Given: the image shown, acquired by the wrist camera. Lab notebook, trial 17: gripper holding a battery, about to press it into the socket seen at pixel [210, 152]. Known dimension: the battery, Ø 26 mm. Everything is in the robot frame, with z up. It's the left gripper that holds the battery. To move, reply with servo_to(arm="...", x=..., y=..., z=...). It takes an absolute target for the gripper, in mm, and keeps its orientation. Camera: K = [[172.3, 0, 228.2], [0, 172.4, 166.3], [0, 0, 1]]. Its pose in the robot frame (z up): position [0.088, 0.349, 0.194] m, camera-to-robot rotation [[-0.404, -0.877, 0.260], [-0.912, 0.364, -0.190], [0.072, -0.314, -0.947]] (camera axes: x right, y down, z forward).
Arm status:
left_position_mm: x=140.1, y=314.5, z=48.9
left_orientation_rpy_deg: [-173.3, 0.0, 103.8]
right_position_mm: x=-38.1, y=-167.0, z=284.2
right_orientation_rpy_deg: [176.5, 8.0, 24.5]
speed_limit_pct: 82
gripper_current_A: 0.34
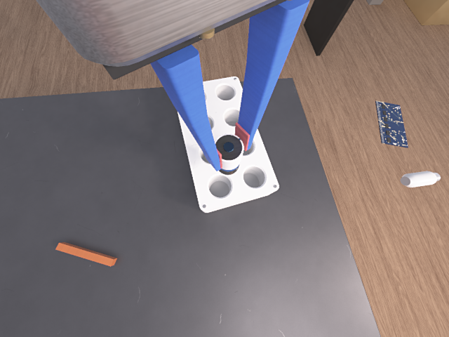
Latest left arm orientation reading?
[-173.3, 0.0, 103.8]

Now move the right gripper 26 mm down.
servo_to(arm="right", x=-38.1, y=-167.0, z=258.2)
